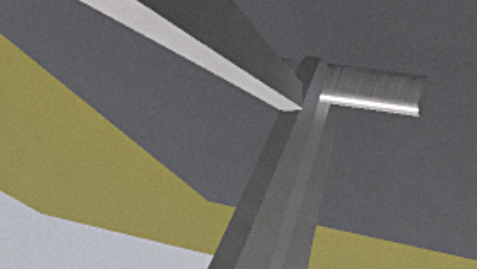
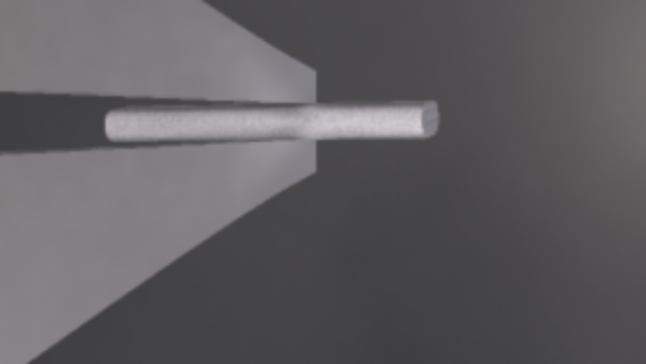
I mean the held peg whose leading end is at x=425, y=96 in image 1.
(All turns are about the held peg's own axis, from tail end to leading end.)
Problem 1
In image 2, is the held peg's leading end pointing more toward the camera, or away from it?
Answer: Away
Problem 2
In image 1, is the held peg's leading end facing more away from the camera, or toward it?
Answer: Toward
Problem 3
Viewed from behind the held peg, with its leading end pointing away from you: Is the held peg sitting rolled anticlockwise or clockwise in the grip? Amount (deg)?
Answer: 6 deg anticlockwise
